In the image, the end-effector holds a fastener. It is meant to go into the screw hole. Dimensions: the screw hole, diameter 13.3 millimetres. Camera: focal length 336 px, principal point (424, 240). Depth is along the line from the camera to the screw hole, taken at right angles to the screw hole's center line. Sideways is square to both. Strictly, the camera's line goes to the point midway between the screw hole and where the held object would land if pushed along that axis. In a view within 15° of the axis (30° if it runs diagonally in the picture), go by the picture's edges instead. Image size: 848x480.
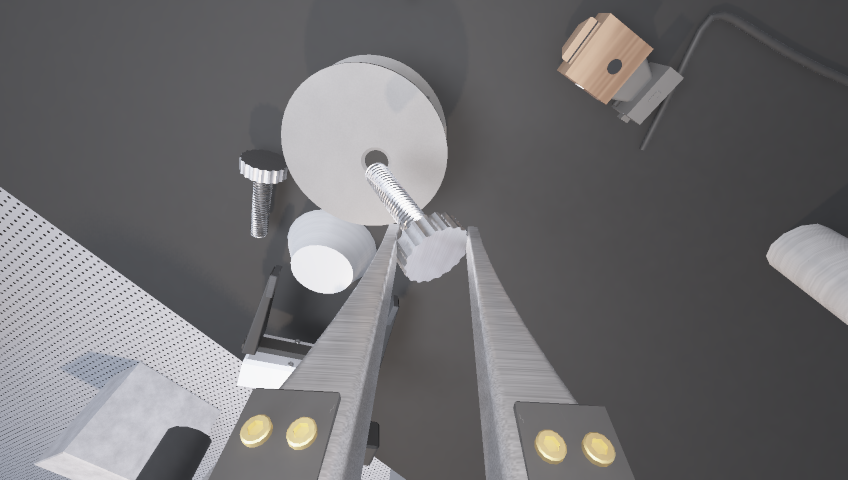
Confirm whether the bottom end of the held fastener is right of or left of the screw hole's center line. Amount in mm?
right, 1.9 mm
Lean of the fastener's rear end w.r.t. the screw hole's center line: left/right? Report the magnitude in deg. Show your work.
Tip at (376, 172)
50 mm back along its center line: (425, 238)
If it were straight, that would be at (354, 226)
The difference has a component of 72.0 px right
At about 2.61 px/mm, that's 72.0 / 2.61 = 27.6 mm
Its rear end leans asin(27.6 / 50) = 34° that way, so its tip points left
Final answer: right, 34 degrees
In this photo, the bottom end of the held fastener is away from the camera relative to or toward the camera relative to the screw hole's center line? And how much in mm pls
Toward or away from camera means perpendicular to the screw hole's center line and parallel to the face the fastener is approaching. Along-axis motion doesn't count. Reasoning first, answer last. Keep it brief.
Tip at (376, 172), screw hole at (376, 162)
Gap along the axis ≈ 26.1 mm
Pushed straight in, it lands at (383, 153)
Its miss has a component of 10.8 px toward the camera
Scale that way ≈ 1.68 px/mm
Offset = 10.8 / 1.68 = 6.4 mm
Final answer: toward, 6.4 mm
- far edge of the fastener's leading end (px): (372, 182)
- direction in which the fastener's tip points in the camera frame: [-0.48, -0.65, 0.59]
